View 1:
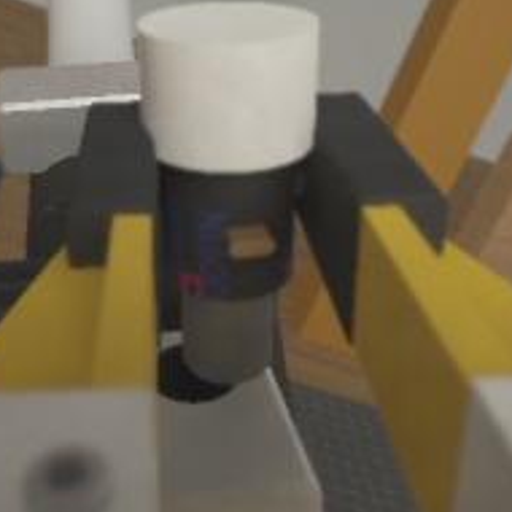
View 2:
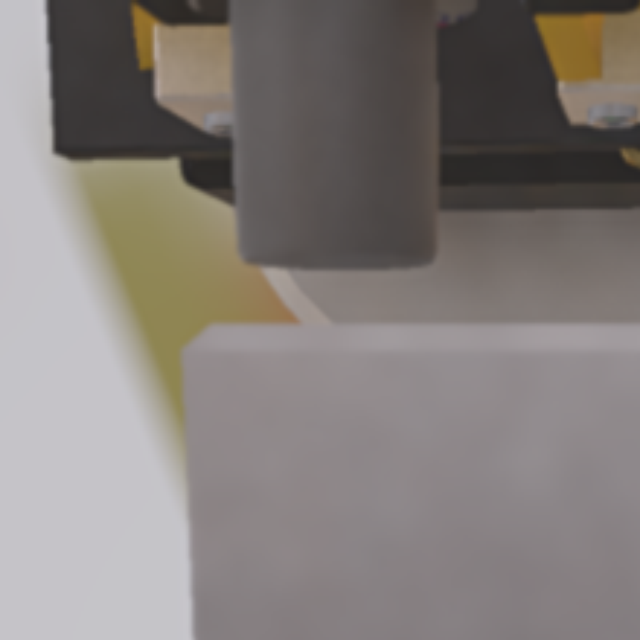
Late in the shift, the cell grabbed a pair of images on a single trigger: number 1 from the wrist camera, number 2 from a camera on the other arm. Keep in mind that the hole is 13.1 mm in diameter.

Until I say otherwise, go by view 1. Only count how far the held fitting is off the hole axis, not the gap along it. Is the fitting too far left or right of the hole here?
right
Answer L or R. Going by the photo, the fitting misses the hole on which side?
R
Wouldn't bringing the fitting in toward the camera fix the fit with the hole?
No
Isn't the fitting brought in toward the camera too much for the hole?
Yes
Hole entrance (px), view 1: [192, 371]
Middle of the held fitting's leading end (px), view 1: [227, 356]
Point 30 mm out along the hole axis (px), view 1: [188, 188]
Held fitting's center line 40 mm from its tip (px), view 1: [226, 89]
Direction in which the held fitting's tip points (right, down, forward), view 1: [0.04, 0.93, 0.37]
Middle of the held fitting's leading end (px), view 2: [338, 262]
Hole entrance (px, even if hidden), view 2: [408, 334]
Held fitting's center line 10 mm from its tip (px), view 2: [335, 93]
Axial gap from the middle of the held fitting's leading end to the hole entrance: 4.5 mm
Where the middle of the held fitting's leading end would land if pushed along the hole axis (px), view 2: [339, 336]
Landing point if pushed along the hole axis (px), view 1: [227, 382]
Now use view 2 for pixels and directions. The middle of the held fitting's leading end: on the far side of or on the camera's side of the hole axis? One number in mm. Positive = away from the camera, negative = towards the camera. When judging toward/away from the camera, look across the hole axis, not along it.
3.5
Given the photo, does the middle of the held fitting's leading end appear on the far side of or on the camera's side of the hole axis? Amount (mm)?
Far side, 3.5 mm
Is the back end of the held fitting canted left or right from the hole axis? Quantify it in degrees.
0.0°
